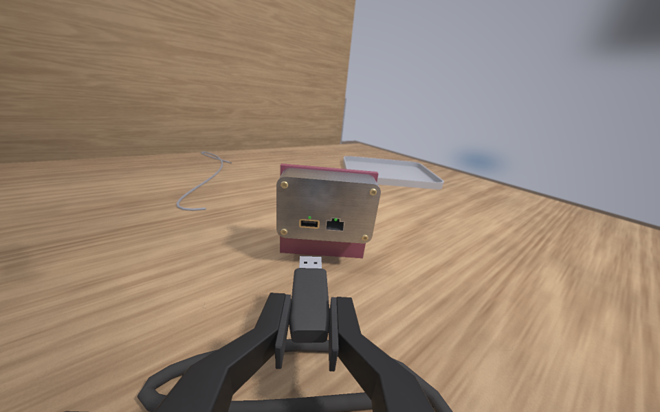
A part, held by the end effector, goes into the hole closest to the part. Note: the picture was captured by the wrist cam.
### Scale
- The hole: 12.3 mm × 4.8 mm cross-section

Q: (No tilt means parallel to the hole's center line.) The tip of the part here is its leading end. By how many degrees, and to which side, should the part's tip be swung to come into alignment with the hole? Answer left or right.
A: 3 degrees, right
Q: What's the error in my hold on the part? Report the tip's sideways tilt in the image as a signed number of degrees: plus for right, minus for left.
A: -3°
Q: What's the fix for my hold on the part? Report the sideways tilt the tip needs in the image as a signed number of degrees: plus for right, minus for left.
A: 3°
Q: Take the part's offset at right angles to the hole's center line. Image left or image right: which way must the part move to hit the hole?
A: Image left
